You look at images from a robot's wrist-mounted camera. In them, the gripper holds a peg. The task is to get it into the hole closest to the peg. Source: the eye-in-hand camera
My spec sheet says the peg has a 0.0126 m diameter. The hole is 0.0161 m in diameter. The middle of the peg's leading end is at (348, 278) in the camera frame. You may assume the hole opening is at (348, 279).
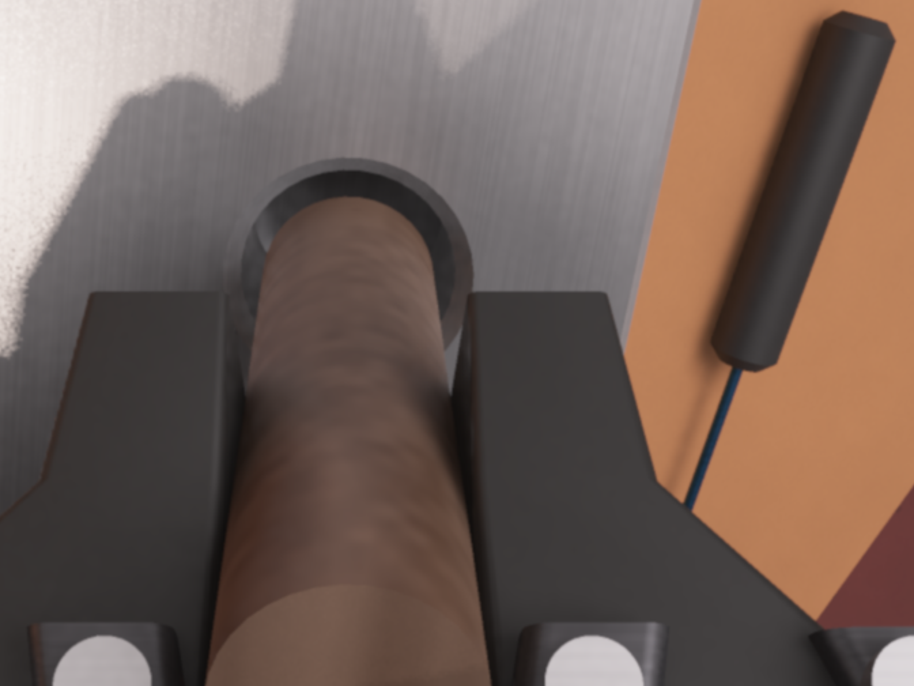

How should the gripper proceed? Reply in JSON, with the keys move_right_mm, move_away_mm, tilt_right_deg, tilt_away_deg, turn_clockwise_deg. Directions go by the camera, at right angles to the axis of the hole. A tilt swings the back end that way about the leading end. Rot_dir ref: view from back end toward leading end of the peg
{"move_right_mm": 0.0, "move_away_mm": 0.1, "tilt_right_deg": 0, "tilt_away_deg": 0, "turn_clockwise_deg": 0}
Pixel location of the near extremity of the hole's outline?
(348, 175)
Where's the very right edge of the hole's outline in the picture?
(456, 279)
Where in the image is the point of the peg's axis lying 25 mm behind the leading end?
(348, 422)
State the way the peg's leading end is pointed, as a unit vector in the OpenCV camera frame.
[0.00, -0.42, 0.91]
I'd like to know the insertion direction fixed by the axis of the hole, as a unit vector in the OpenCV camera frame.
[0.00, -0.42, 0.91]
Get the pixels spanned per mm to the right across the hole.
13.4
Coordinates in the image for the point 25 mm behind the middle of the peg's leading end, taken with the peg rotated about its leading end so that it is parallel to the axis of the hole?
(348, 422)
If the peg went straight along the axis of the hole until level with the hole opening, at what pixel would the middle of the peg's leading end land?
(348, 278)
